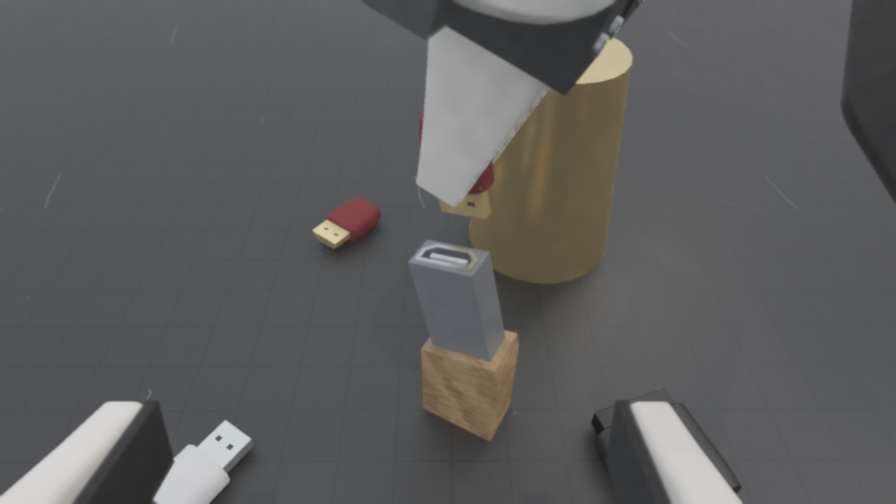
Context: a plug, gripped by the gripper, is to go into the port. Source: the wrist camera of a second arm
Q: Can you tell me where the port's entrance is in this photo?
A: x=448, y=256

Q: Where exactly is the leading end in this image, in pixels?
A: x=467, y=211

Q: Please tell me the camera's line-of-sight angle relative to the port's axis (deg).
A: 53

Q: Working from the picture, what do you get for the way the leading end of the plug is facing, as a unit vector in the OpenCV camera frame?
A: [0.19, 0.78, 0.60]

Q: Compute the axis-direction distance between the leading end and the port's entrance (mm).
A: 6

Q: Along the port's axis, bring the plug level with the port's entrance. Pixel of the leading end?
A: x=471, y=229

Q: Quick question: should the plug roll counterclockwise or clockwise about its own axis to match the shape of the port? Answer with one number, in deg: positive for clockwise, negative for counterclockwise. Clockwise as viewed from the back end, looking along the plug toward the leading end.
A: 0

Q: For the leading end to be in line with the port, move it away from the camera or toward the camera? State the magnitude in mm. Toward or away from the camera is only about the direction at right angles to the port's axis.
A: 9 mm toward

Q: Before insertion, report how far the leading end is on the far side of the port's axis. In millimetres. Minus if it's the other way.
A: +9

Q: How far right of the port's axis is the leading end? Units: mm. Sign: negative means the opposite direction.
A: +8

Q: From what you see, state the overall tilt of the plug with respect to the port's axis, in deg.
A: 0
